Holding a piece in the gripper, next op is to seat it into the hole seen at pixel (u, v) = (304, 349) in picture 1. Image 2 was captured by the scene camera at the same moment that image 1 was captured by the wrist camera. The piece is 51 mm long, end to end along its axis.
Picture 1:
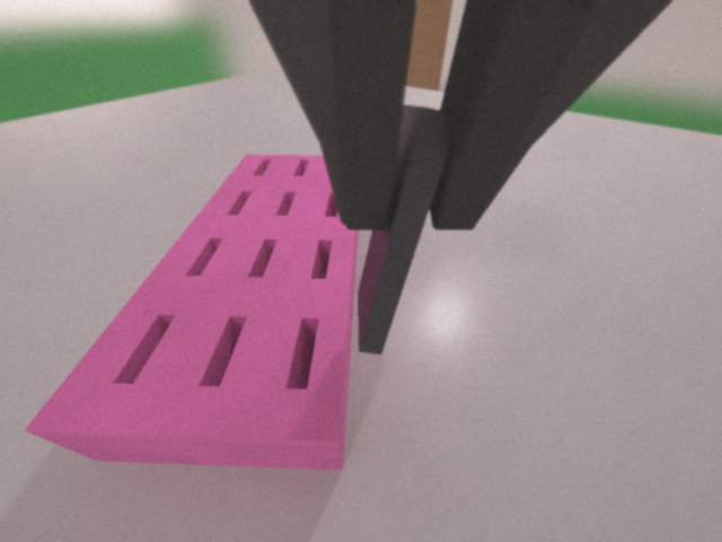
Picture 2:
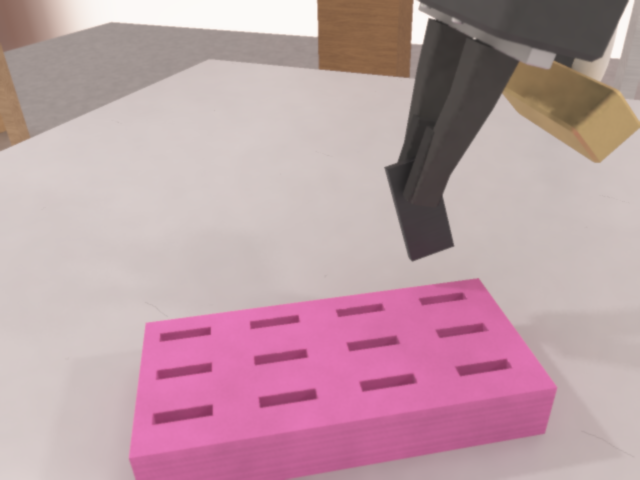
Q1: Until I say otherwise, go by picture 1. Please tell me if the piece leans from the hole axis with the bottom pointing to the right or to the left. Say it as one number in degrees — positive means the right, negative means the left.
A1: -13
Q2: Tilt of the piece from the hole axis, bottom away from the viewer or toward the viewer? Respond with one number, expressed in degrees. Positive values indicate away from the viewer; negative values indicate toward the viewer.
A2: -11
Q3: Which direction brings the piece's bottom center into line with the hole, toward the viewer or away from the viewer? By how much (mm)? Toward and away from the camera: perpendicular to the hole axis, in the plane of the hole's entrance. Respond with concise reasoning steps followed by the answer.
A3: Picture 1: bottom at x=367, y=320, hole at x=304, y=349
Picture 2: bottom at x=431, y=252, hole at x=442, y=298
Let g be the gap along the axis, d the offset away from picture 1's camera, and s the offset to the right in picture 1
s ≈ 18.8 mm
In picture 1 it looks 2.1 mm out along the axis: 0.53 g + 0.83 d - 0.16 s = 2.1
In picture 2 it looks 22.5 mm out along the axis: 0.8 g - 0.35 d + 0.49 s = 22.5
Solving: g = 15.1 mm, d = -3.5 mm
Final answer: 3.5 mm away
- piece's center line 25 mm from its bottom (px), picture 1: x=390, y=235
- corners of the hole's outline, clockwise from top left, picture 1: x=301, y=317, x=319, y=318, x=307, y=388, x=285, y=388
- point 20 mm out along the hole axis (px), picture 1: x=293, y=308
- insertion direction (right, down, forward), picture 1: [0.00, 0.73, 0.68]
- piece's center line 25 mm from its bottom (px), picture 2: x=420, y=208
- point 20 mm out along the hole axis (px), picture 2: x=446, y=265
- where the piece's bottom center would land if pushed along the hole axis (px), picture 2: x=429, y=276
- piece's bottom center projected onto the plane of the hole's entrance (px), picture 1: x=367, y=350
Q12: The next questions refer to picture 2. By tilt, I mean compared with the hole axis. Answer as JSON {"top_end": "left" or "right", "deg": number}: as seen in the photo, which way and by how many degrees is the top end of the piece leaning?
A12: {"top_end": "left", "deg": 17}
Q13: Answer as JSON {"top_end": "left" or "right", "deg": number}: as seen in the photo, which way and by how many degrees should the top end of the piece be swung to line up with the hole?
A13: {"top_end": "right", "deg": 17}
